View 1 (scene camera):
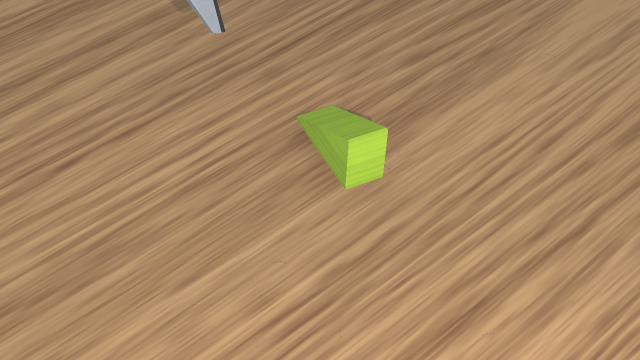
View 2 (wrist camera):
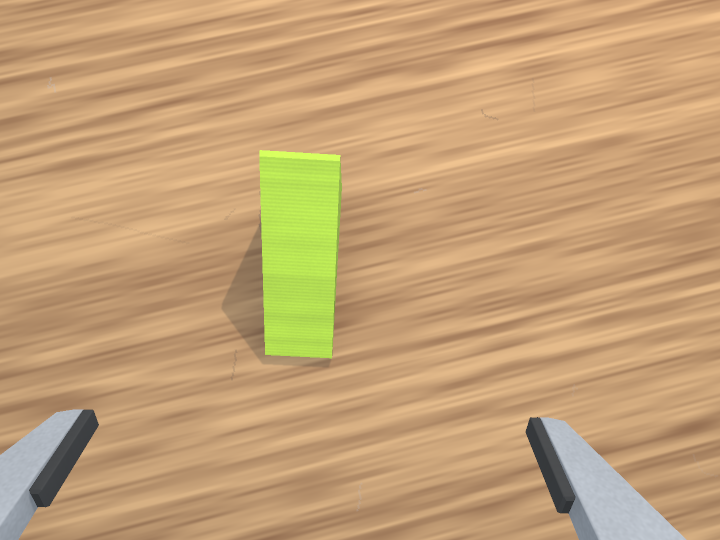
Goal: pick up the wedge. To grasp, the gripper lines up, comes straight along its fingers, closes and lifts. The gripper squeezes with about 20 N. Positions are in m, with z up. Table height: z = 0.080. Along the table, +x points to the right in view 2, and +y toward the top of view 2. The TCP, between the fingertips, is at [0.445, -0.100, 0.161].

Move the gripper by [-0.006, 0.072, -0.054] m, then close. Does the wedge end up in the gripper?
Yes

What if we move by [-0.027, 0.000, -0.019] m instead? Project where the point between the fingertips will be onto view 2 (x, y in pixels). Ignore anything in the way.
[212, 402]

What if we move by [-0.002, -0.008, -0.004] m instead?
[306, 451]
